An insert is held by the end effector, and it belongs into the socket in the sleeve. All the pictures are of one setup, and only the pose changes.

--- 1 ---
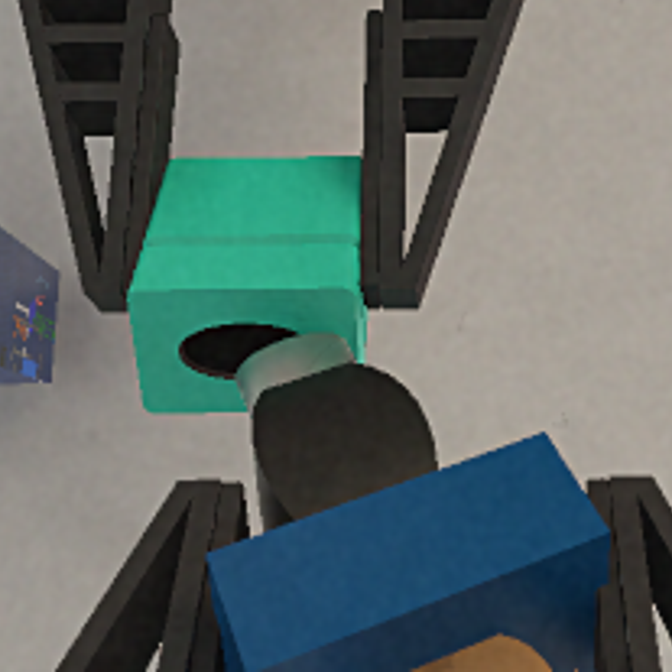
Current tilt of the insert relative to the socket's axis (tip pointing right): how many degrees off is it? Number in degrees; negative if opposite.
-24
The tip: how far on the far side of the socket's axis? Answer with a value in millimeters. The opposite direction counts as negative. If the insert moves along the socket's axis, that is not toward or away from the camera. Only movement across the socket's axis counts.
-2.4
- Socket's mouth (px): (246, 352)
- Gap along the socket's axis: 2.4 mm

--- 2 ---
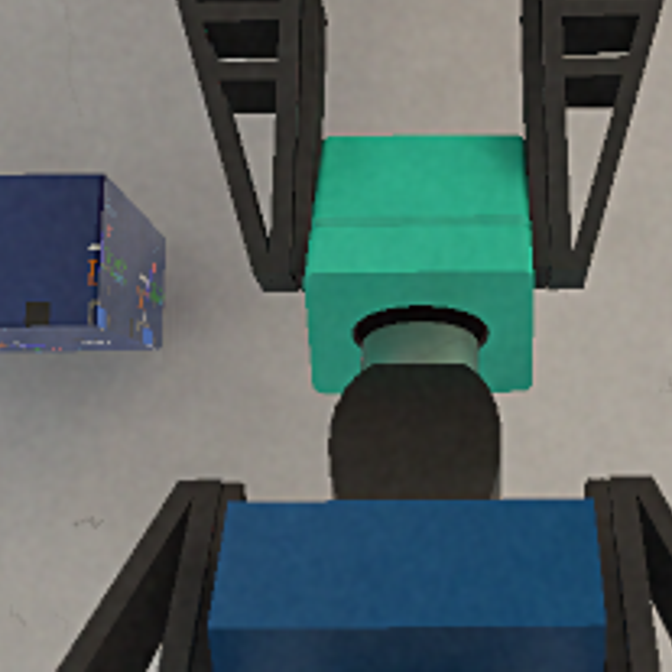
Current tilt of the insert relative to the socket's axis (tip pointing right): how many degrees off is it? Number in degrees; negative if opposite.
0
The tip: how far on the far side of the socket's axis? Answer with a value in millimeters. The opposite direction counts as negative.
0.0
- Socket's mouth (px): (420, 333)
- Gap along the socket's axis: 1.0 mm

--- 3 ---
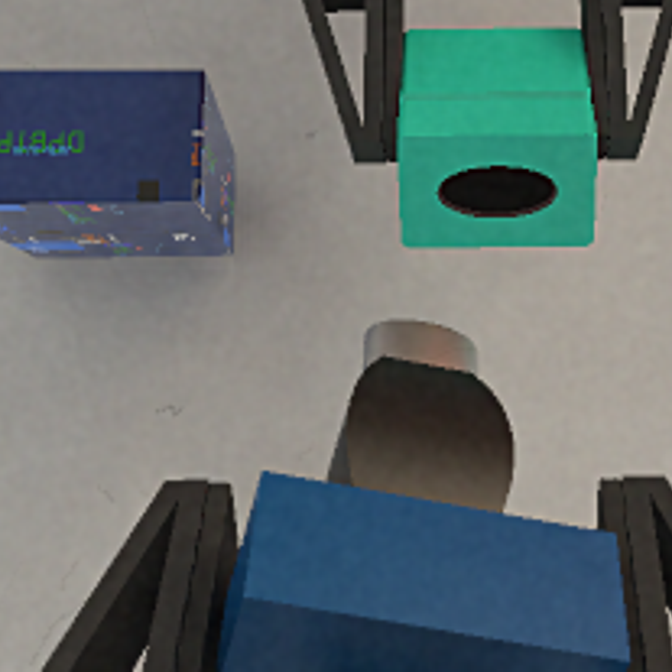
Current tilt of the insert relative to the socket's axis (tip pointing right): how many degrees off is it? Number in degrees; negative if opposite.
0
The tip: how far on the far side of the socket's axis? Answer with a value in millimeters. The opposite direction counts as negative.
-1.1
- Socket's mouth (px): (497, 192)
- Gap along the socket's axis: 24.7 mm

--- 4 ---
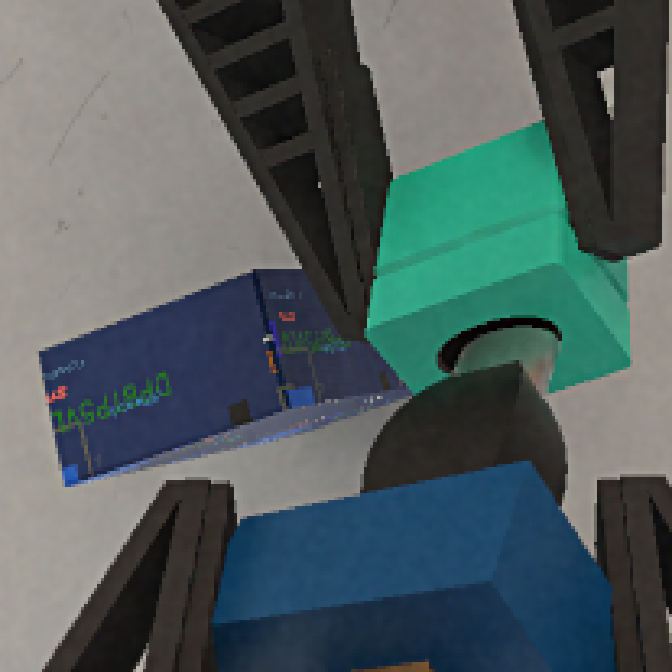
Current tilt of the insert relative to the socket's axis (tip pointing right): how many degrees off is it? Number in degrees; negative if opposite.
13
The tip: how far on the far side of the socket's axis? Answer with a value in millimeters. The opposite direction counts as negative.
-1.5
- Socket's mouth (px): (497, 348)
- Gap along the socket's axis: 1.3 mm
